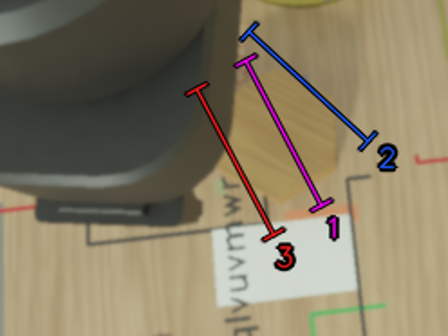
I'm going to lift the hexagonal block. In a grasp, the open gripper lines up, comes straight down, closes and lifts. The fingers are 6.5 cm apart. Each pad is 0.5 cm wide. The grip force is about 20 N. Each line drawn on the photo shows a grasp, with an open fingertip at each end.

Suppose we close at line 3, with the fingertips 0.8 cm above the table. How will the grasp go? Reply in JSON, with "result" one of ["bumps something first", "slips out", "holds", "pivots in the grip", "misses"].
{"result": "slips out"}
